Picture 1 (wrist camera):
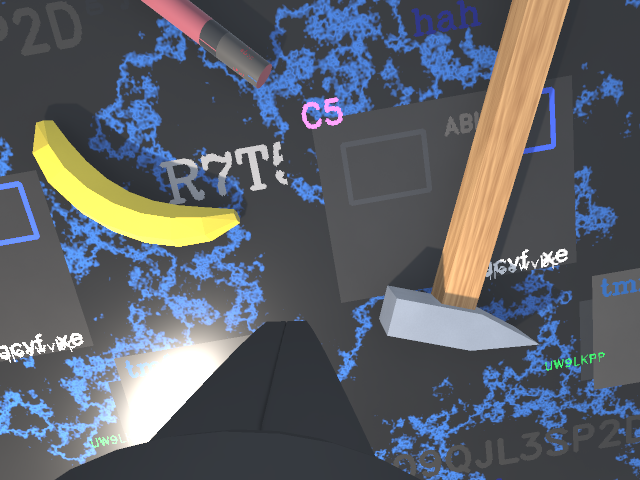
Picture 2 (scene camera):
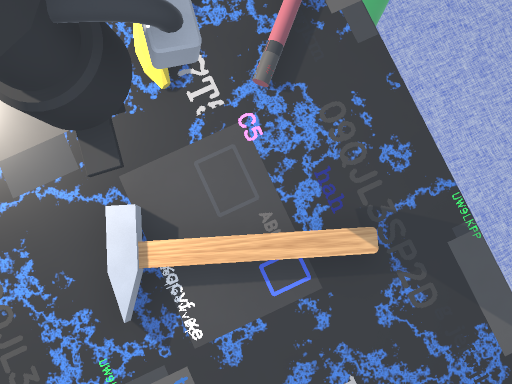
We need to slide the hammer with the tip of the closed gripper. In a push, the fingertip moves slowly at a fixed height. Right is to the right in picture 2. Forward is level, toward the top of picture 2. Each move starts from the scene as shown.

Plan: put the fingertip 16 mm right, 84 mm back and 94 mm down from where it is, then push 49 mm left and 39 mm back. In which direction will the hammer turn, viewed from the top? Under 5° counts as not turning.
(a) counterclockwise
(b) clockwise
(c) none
a

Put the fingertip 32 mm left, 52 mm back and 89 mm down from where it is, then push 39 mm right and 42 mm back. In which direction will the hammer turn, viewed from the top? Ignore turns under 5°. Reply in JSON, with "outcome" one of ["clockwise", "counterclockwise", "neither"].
{"outcome": "clockwise"}

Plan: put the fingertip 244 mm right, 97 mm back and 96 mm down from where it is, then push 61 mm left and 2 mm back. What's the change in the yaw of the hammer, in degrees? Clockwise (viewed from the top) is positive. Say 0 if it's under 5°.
0

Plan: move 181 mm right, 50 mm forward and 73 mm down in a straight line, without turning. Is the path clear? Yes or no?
Yes
